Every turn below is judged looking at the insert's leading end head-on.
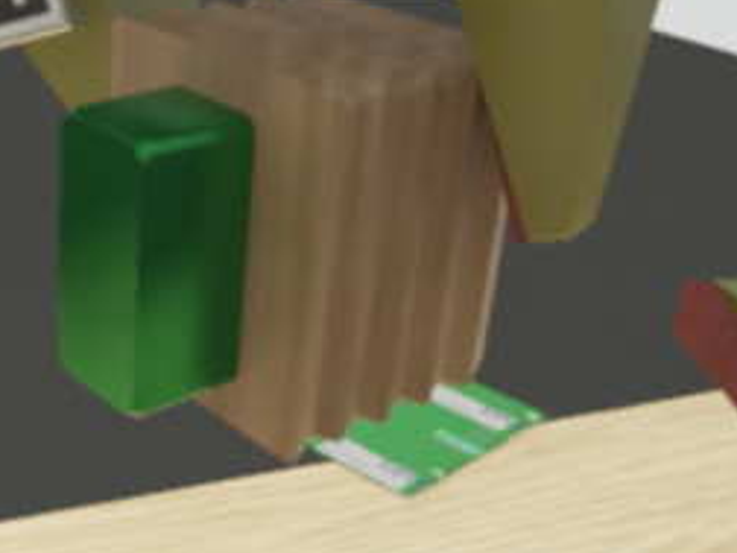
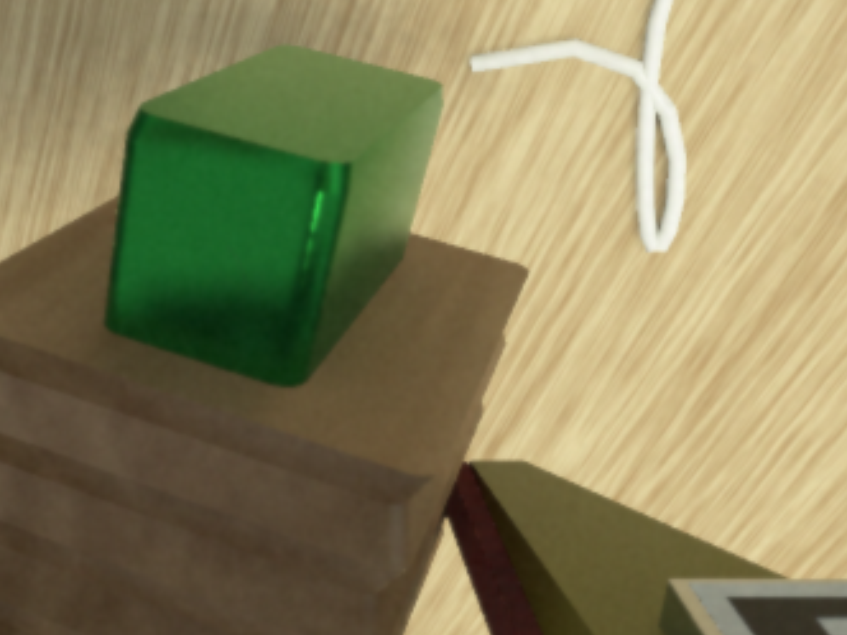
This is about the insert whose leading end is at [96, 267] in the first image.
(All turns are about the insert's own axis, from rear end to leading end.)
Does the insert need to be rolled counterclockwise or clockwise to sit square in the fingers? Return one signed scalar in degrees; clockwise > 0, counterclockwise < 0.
-21.6
